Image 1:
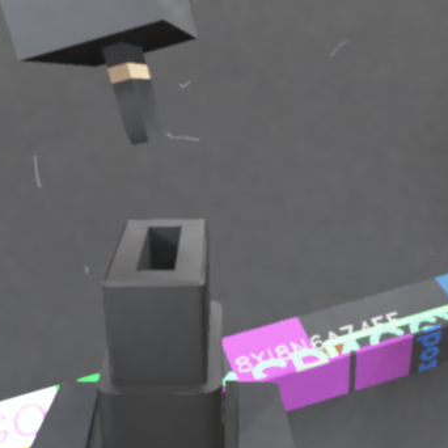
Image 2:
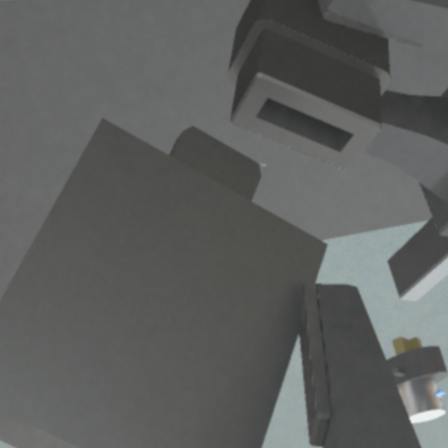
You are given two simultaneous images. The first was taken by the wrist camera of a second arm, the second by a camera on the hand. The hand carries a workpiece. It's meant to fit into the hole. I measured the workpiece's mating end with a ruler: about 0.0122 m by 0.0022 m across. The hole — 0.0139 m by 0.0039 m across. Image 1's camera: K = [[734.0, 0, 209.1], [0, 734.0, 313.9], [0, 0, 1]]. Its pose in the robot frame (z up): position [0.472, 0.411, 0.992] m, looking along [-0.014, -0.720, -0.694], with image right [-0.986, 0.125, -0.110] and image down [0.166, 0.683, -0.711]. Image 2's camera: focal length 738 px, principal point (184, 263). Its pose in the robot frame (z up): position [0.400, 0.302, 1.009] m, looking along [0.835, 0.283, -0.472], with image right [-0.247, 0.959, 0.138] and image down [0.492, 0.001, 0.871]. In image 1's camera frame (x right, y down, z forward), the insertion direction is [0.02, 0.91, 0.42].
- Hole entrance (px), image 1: (160, 246)
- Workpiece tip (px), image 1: (148, 140)
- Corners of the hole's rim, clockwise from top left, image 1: (148, 226), (182, 226), (174, 270), (135, 270)
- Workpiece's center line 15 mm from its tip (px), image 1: (111, 4)
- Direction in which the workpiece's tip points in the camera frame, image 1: [0.25, 0.93, 0.27]
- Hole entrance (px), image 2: (304, 125)
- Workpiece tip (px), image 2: (223, 148)
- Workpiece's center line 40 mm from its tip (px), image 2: (104, 416)
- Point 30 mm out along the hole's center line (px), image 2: (294, 287)
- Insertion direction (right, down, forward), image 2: [0.14, -0.76, 0.64]
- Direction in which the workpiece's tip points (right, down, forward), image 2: [0.35, -0.81, 0.47]
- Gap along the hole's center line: 9.2 mm
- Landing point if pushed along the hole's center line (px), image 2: (230, 106)
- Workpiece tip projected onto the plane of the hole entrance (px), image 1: (152, 216)

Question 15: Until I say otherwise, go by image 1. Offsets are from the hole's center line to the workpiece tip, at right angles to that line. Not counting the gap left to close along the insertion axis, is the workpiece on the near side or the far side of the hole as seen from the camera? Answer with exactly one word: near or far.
far

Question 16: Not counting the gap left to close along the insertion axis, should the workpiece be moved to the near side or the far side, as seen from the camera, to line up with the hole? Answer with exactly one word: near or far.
near

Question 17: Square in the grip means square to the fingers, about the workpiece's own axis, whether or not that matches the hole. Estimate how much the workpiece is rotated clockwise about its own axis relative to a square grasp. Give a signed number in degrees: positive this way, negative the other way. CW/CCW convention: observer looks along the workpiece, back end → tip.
23

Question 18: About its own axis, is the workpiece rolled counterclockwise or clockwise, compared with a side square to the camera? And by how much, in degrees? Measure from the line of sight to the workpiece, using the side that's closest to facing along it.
Clockwise, 10 deg

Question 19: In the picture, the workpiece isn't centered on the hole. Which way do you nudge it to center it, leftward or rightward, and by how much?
Rightward, 0.7 mm

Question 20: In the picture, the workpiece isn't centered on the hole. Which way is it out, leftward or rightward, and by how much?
Leftward, 0.7 mm

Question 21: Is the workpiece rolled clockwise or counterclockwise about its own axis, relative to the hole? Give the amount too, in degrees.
Clockwise, 3 deg

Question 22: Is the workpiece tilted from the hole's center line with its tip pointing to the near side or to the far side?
Near side

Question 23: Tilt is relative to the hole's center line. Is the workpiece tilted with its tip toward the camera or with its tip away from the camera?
It's tilted 10° with its tip toward the camera.

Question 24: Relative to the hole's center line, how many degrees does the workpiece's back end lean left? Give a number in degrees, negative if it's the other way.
12

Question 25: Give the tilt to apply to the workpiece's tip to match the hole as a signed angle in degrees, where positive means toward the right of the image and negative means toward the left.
-12°
